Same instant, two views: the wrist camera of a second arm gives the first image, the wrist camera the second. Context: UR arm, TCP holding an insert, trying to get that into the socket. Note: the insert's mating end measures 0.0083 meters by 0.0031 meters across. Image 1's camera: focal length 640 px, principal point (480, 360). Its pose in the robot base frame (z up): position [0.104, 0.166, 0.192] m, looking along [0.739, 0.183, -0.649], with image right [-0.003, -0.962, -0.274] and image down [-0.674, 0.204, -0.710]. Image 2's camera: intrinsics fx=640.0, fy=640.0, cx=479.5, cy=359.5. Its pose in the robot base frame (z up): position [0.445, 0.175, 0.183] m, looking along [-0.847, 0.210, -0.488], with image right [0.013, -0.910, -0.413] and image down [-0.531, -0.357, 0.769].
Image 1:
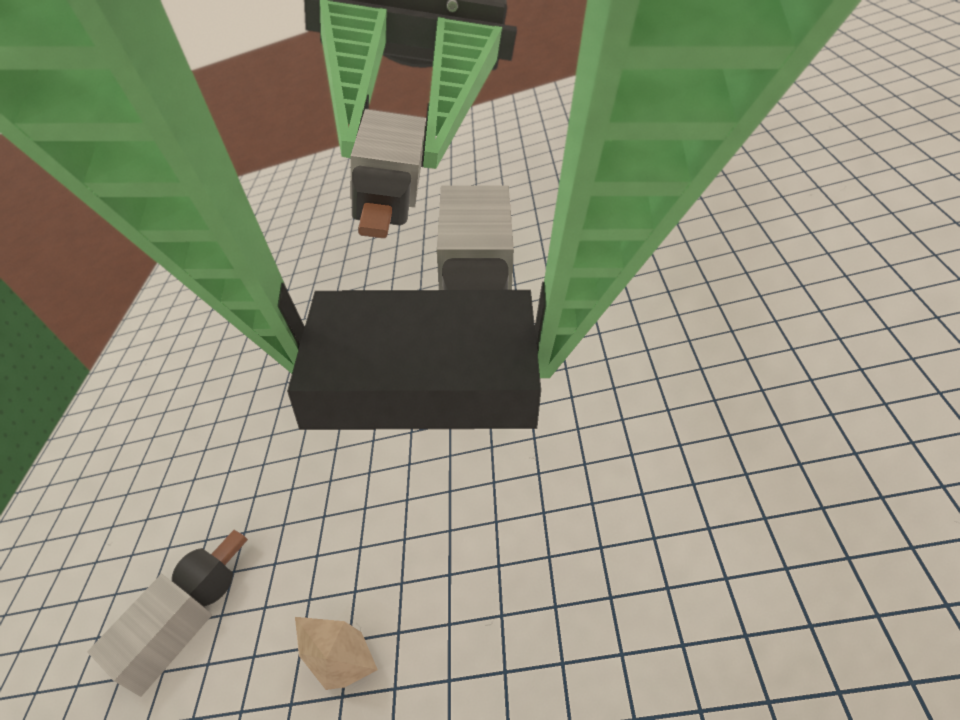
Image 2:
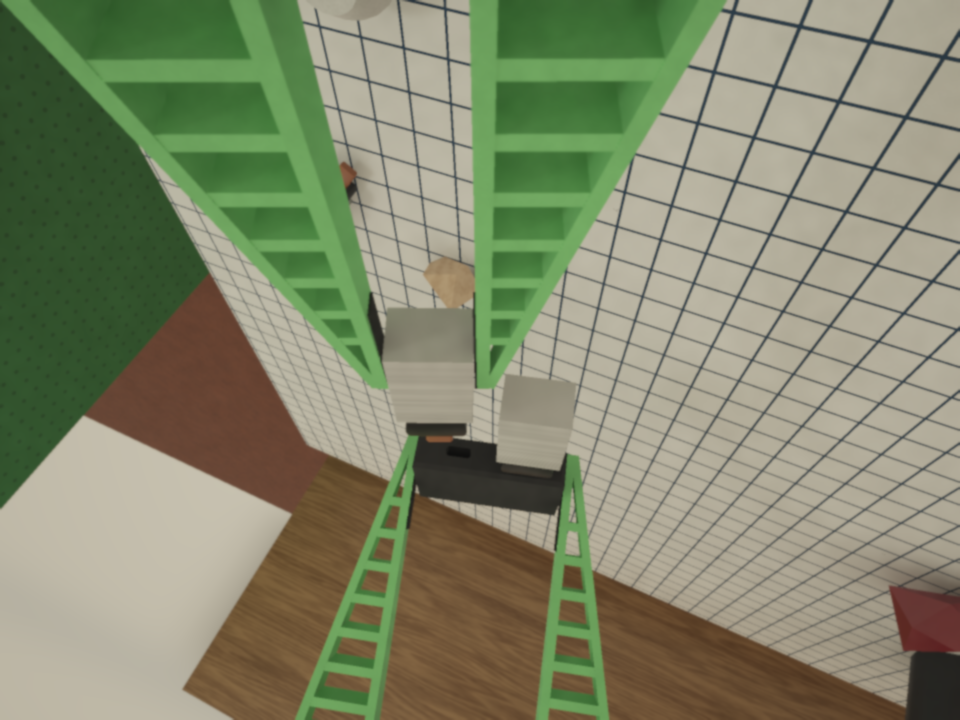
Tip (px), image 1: (372, 232)
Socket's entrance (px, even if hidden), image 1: (380, 308)
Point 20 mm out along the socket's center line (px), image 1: (388, 262)
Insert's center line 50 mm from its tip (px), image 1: (391, 149)
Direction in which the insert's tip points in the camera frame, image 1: [0.00, 0.70, -0.71]
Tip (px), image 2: (439, 437)
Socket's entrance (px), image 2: (458, 452)
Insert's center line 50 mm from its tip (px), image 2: (431, 358)
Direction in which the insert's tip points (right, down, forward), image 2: [-0.01, 0.50, 0.87]
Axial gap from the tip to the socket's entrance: 25.8 mm
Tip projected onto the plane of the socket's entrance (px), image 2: (443, 466)
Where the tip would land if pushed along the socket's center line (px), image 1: (361, 290)

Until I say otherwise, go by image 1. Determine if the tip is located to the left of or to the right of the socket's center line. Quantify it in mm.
Left, 5.6 mm

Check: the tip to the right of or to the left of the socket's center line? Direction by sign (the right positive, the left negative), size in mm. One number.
-5.6

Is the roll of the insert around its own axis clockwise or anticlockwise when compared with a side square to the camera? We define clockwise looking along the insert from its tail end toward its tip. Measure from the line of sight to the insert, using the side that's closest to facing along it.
Clockwise

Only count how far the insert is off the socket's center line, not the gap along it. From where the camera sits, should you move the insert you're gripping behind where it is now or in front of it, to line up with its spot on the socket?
Behind

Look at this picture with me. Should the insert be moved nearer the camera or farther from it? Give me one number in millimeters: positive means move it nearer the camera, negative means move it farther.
-4.7 mm

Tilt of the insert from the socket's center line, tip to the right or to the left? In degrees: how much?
Left, 1°

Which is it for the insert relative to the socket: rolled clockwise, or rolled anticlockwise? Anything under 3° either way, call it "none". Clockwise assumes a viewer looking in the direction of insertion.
Anticlockwise

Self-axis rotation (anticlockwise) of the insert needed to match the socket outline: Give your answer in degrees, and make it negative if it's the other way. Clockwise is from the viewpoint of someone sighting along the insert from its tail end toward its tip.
-8
